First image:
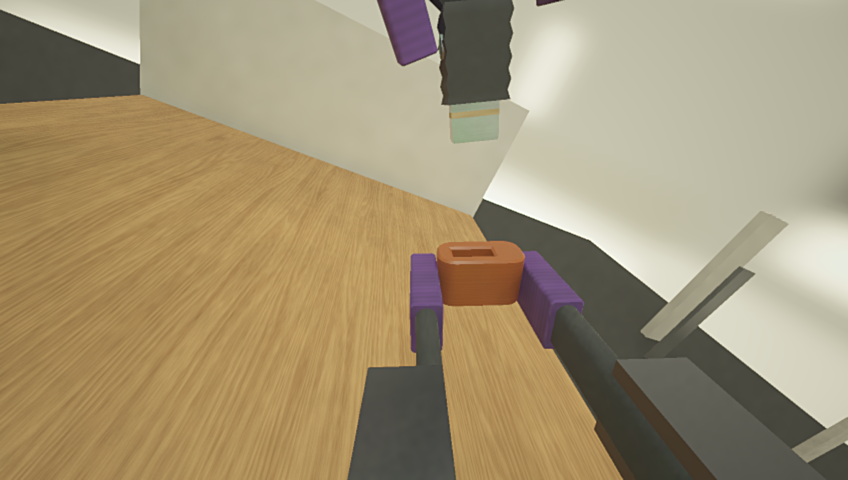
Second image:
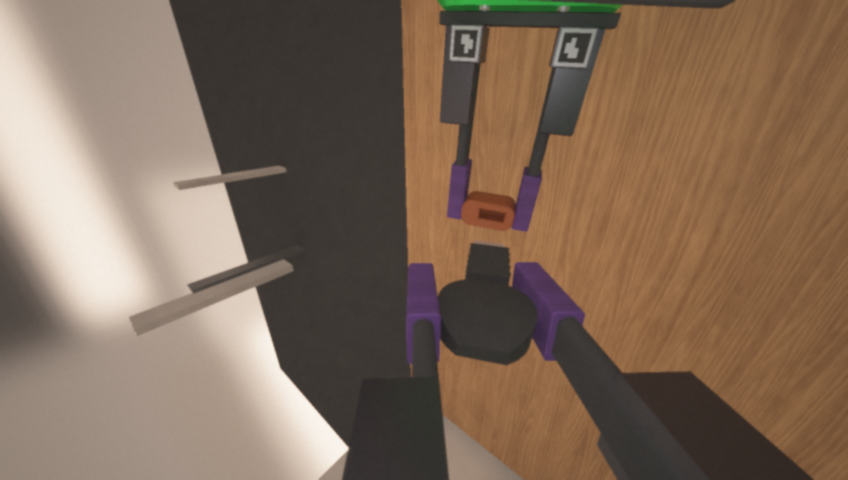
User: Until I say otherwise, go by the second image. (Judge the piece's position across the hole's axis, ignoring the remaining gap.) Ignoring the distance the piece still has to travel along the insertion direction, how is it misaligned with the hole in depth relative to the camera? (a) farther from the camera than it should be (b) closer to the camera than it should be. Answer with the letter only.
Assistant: b

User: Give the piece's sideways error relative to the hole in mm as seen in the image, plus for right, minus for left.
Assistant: +2.8 mm

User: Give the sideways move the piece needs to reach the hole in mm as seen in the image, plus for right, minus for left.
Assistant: -2.8 mm

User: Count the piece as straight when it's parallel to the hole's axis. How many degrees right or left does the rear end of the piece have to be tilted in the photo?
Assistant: 4.7° left.
